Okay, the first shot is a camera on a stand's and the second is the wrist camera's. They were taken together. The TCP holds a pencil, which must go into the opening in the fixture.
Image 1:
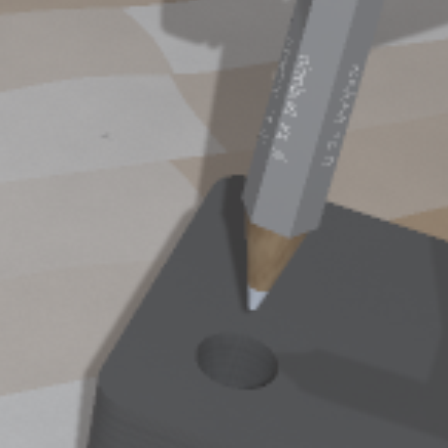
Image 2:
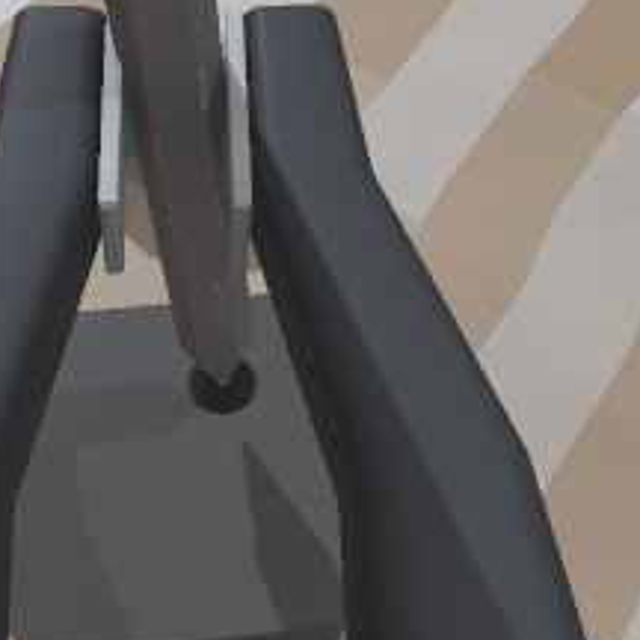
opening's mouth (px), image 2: (222, 383)
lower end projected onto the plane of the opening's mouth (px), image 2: (223, 399)
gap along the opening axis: 6 mm
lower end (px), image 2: (223, 381)
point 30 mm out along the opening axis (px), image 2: (223, 283)
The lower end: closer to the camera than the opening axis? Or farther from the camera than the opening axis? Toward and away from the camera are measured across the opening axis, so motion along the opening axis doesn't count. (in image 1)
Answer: farther
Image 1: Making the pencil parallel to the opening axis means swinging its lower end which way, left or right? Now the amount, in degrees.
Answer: right, 5°
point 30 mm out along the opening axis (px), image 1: (274, 155)
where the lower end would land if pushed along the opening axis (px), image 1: (245, 348)
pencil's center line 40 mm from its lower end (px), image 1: (330, 34)
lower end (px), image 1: (252, 307)
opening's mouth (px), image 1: (237, 360)
